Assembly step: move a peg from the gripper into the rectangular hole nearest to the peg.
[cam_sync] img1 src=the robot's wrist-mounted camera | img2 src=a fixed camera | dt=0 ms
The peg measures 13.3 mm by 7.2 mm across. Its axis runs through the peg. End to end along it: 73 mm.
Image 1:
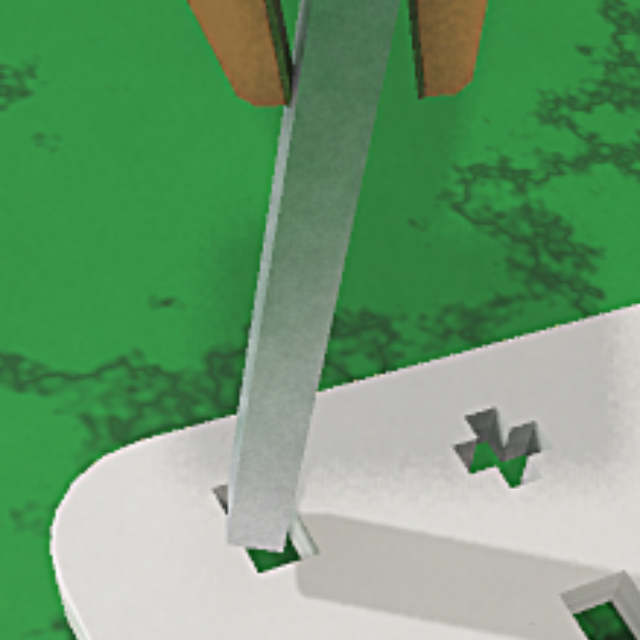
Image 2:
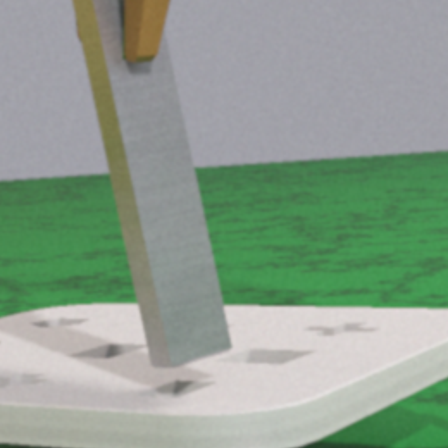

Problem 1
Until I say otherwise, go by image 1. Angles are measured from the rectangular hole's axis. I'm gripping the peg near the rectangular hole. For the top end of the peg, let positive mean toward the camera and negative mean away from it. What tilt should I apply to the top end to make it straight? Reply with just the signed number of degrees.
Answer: 6

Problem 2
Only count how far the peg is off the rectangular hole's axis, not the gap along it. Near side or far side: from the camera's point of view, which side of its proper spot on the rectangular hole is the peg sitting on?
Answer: Near side

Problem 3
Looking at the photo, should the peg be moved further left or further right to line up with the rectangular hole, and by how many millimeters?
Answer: Further right, 1.4 mm

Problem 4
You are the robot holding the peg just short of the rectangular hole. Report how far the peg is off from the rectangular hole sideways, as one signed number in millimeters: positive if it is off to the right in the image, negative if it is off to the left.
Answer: -1.4 mm

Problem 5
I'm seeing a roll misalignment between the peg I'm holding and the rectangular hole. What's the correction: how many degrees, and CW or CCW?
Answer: 26° CCW

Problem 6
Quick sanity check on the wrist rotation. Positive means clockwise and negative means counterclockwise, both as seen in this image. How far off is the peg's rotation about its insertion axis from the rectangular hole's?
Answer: 26°

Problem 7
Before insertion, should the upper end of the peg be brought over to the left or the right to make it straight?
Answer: left

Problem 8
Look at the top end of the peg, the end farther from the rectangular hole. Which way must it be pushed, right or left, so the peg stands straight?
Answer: Left
